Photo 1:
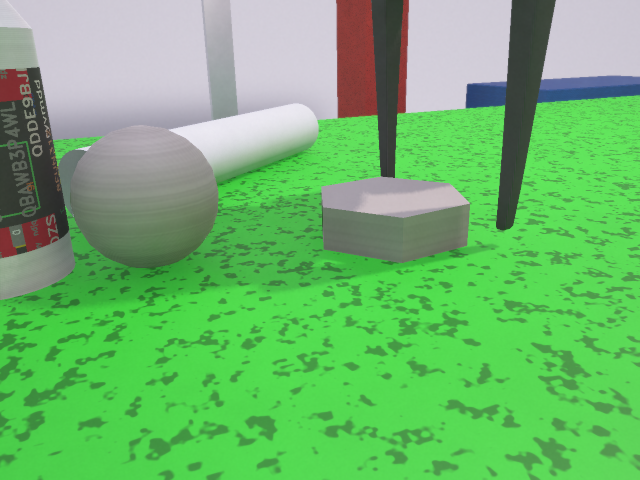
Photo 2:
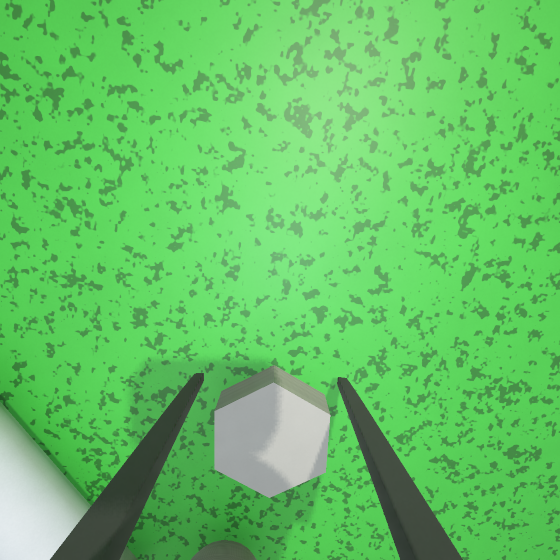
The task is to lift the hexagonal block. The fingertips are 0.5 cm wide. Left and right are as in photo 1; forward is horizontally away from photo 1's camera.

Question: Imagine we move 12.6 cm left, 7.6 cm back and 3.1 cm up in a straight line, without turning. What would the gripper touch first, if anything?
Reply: The ball
